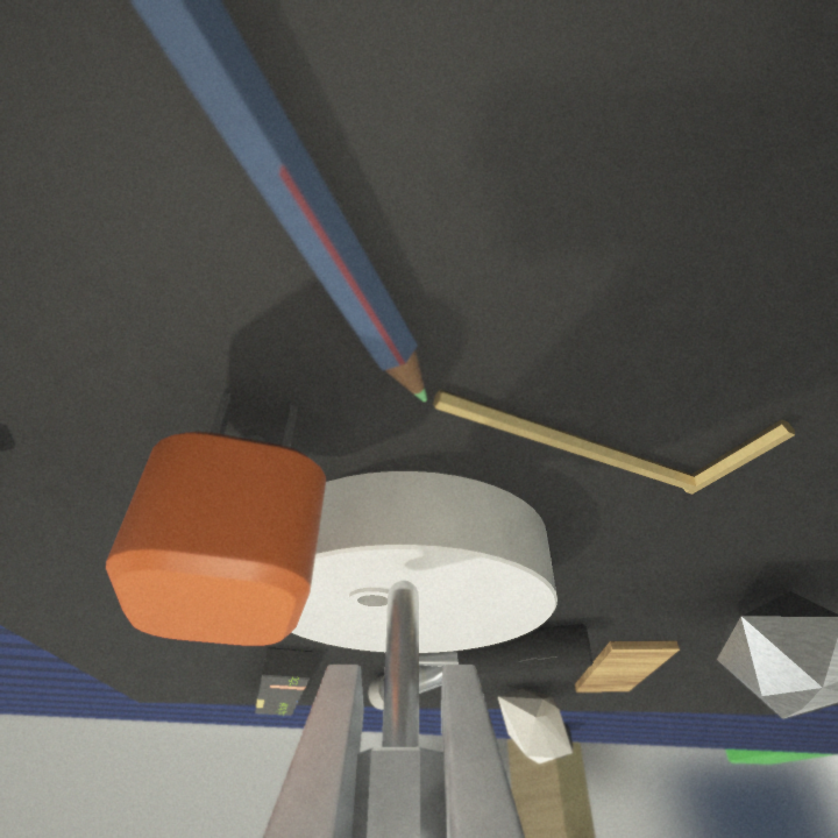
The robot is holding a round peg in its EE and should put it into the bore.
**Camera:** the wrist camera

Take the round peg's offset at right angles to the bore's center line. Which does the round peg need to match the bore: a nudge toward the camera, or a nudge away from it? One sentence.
It needs a nudge away from the camera.

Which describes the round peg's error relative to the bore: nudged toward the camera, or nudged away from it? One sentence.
It's nudged toward the camera.

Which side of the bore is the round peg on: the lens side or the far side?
the lens side

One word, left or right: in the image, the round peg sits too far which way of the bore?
right

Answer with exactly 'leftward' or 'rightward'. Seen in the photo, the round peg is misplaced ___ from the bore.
rightward
